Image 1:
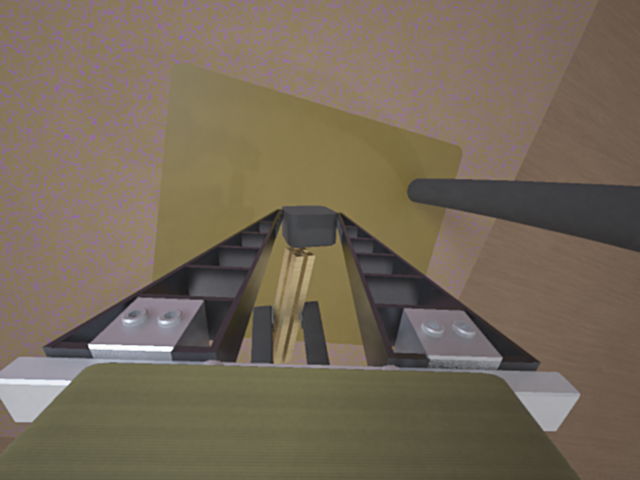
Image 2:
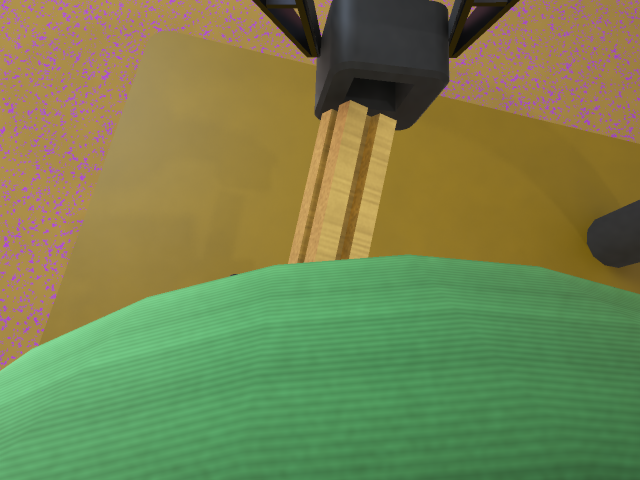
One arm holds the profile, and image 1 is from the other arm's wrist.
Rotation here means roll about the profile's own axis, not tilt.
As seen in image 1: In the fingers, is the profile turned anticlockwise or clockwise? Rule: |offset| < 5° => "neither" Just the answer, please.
Anticlockwise
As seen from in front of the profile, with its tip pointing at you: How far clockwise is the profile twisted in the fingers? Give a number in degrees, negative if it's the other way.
-26
